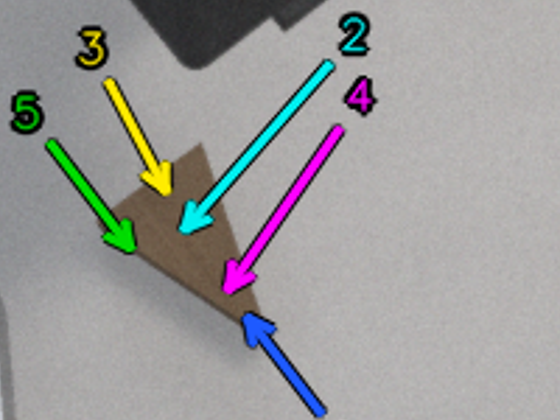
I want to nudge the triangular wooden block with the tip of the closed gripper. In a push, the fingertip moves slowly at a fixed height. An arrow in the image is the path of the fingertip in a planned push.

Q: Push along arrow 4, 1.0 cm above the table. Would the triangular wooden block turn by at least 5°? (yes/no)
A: yes
